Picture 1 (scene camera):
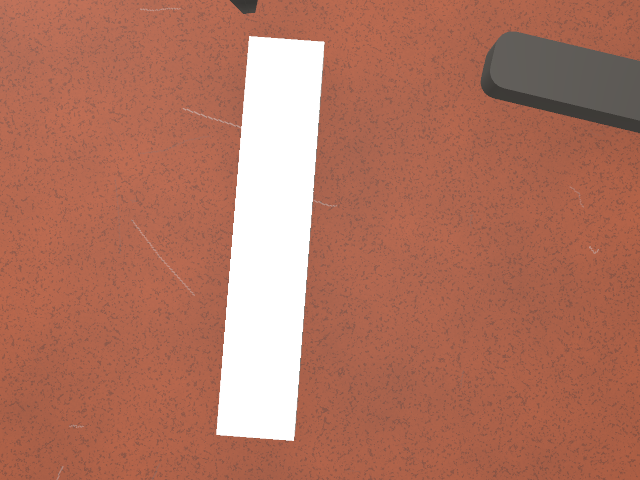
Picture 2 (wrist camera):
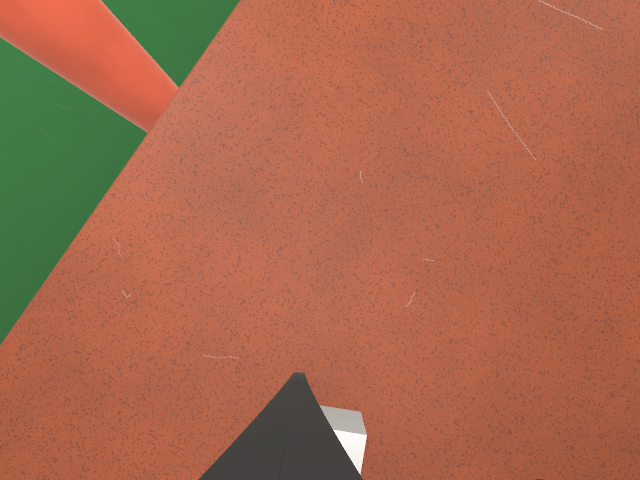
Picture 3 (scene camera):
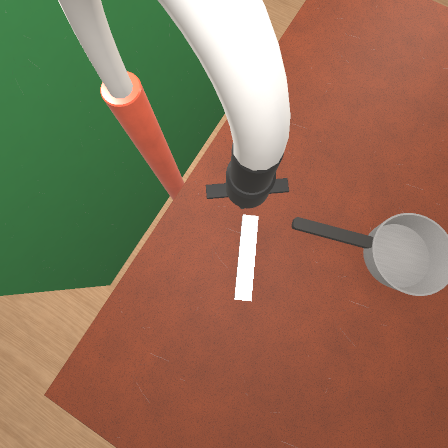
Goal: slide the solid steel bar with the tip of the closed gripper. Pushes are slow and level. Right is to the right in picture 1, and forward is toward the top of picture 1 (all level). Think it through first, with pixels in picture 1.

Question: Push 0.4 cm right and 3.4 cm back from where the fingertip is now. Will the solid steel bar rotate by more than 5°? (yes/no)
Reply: Center of mass: (272, 236)
Path: (248, 8) to (258, 87)
Looking along the push, its line passes 0.1 cm left of the center of mass.
That leaves almost no lever to turn it.
Answer: no
